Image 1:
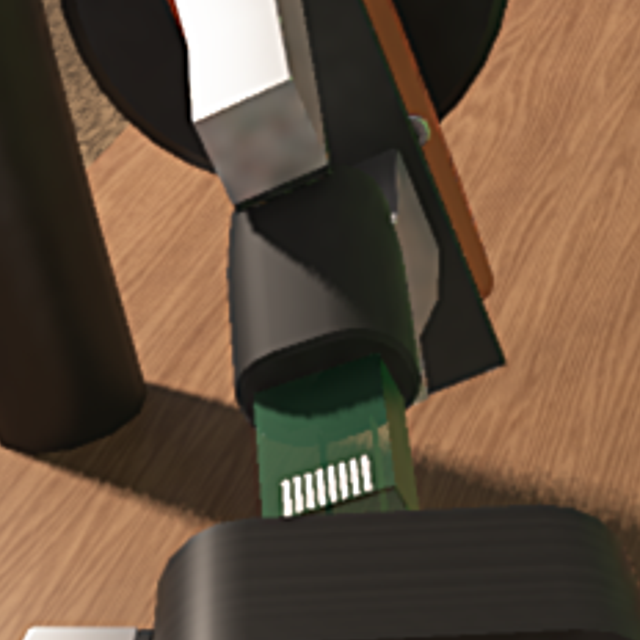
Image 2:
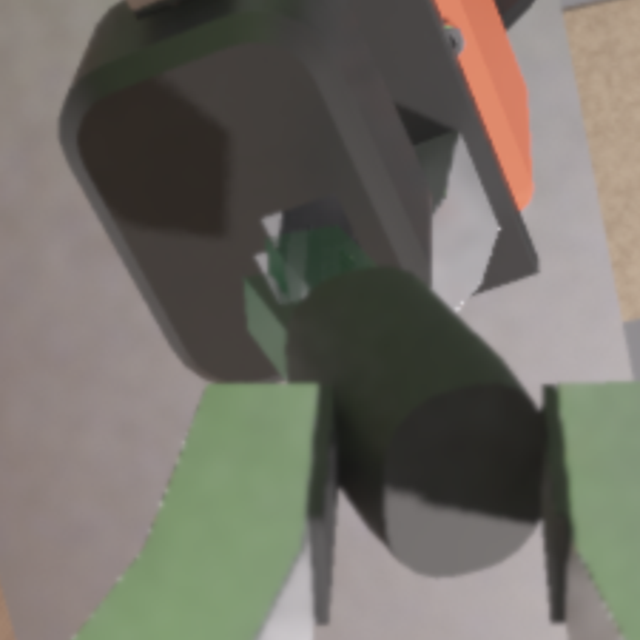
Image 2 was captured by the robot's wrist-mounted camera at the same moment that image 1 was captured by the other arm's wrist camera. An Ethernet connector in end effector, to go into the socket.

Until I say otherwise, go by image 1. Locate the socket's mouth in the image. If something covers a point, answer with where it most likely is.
(312, 597)
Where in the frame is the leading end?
(343, 529)
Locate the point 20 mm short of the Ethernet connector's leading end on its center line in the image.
(324, 352)
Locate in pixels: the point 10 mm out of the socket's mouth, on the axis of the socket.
(307, 533)
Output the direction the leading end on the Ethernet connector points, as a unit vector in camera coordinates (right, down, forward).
[0.09, 0.82, -0.56]
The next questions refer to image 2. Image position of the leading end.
(305, 291)
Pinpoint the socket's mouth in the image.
(325, 261)
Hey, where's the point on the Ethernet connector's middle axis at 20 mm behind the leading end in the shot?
(383, 384)
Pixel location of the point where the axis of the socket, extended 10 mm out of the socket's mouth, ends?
(319, 316)
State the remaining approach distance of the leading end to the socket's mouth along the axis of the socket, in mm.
10 mm
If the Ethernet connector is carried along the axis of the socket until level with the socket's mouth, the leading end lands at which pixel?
(311, 235)
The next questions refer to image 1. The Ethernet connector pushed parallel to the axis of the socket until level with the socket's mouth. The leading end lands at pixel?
(350, 596)
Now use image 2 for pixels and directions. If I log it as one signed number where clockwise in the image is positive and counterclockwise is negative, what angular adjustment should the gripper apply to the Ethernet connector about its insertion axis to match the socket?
-21.1°
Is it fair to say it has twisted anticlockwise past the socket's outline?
No
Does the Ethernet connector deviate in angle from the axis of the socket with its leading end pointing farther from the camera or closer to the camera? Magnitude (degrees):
10.1° farther
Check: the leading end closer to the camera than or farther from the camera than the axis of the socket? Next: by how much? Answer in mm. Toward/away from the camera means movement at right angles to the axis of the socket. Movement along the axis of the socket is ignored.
3 mm closer
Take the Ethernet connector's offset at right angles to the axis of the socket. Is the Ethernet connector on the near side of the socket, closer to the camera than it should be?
Yes
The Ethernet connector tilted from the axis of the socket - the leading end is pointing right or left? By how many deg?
20.4° left
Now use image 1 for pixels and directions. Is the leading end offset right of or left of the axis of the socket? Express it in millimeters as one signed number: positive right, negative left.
3
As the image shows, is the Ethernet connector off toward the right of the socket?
Yes
